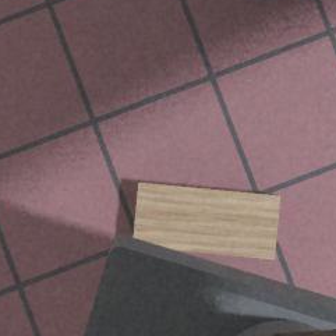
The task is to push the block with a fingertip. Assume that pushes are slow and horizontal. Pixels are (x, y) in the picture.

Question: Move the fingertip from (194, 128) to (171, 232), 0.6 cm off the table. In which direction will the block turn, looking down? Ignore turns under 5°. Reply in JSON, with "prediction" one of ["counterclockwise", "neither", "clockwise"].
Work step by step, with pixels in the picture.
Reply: In the picture, it goes mostly down.
The center of mass is at (205, 219).
The push's line passes left of the center of mass.
Pushing down, left of the center of mass, turns it counterclockwise.
Answer: {"prediction": "counterclockwise"}
